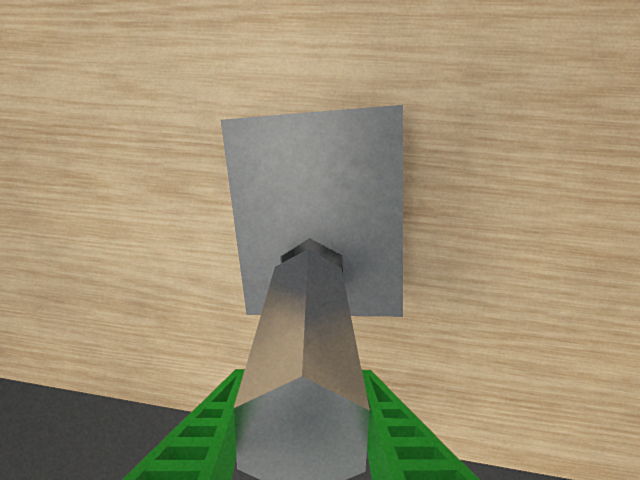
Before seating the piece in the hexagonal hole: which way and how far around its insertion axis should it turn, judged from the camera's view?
counterclockwise 5°
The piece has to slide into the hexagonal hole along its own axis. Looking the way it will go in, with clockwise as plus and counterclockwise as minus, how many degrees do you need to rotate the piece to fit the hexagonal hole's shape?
-5°
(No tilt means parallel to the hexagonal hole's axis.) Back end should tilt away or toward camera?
away
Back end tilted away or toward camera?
toward
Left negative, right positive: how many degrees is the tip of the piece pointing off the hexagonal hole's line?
-7°
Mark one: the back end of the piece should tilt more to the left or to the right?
left
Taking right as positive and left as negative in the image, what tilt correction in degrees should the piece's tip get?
7°
